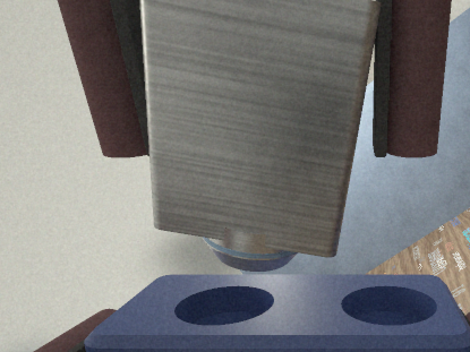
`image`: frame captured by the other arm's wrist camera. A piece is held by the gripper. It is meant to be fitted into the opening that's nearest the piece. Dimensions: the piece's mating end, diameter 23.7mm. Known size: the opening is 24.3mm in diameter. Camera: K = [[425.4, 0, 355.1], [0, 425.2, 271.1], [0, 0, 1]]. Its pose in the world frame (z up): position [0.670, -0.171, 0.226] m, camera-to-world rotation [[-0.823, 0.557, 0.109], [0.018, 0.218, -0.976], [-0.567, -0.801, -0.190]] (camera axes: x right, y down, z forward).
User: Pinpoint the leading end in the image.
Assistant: [254, 252]
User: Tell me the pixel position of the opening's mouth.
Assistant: [225, 303]
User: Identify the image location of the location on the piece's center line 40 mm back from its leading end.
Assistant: [266, 71]
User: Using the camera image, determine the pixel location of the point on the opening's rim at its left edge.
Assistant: [174, 309]
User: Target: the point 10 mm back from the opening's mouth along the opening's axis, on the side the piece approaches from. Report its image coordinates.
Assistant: [221, 266]
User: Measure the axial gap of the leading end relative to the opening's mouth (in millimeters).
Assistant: 14.2 mm
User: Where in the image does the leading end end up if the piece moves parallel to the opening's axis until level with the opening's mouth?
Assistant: [258, 306]
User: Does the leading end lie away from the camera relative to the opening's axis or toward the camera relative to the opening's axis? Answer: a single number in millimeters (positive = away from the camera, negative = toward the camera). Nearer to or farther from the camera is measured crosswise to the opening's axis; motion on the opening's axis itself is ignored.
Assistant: -4.4
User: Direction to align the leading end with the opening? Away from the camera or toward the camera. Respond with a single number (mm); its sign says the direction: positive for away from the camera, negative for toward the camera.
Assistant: +4.4
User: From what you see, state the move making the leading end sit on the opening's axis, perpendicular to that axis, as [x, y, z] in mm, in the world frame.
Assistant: [7.1, -2.1, 5.2]
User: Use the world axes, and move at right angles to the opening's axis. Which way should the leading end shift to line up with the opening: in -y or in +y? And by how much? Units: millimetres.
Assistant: -y, 2.1 mm
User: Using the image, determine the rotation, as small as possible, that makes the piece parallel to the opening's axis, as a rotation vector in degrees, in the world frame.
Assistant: [9, 10, 5]
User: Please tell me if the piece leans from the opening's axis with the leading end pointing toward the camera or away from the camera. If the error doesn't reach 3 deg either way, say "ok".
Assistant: Away
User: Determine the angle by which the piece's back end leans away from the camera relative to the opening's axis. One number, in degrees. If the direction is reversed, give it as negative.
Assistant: -12.7
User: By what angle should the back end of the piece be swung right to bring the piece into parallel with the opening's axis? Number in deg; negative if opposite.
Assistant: -6.9
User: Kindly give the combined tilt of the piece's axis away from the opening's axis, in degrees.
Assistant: 14.4 deg
